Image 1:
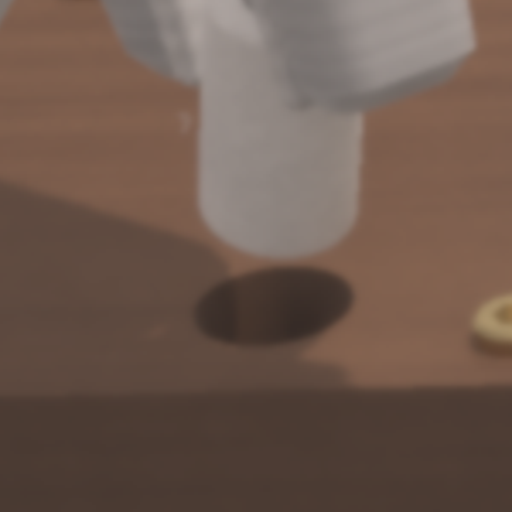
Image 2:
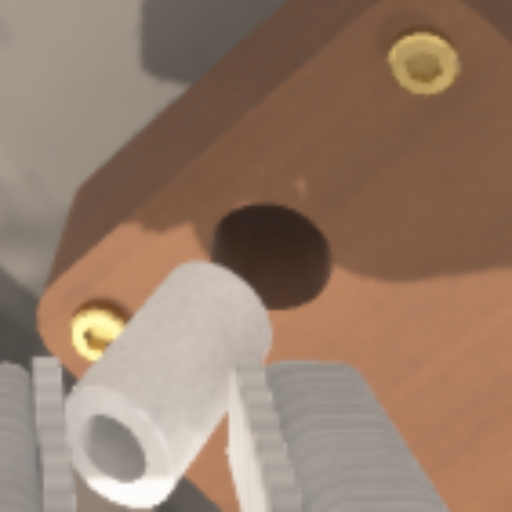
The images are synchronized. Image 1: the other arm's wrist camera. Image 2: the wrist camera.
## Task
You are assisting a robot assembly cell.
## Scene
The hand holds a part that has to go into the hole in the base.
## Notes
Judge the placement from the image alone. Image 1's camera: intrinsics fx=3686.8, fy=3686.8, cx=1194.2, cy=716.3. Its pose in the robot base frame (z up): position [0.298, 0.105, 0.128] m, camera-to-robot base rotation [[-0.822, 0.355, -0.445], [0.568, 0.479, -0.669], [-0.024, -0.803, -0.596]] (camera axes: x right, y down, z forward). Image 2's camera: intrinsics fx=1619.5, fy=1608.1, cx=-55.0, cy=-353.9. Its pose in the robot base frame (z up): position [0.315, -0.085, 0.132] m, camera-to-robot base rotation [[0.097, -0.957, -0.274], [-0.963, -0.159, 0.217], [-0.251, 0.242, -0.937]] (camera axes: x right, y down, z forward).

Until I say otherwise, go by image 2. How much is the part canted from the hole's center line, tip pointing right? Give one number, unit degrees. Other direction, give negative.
20
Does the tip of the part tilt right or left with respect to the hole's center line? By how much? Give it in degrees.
20° right
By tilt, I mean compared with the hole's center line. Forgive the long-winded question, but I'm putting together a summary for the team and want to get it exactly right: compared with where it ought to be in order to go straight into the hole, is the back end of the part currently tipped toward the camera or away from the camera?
Away
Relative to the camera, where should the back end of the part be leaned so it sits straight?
Toward the camera
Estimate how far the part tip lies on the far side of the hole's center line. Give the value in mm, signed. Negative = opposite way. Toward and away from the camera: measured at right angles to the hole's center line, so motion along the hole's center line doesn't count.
0.2
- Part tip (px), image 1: (278, 203)
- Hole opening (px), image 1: (273, 305)
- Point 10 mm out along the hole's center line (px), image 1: (244, 159)
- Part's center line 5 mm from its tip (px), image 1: (280, 141)
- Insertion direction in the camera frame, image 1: [0.02, 0.80, 0.60]
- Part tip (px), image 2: (216, 315)
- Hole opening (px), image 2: (270, 257)
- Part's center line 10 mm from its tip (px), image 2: (155, 394)
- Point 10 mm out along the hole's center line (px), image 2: (261, 336)
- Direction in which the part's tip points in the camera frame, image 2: [0.56, -0.23, 0.79]
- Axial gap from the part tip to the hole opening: 8.4 mm
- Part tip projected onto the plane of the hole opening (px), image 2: (226, 250)
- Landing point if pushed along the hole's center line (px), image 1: (302, 327)
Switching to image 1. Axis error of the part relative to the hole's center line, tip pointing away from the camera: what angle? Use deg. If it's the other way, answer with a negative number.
18
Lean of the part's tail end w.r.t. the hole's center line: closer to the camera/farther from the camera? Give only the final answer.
Closer
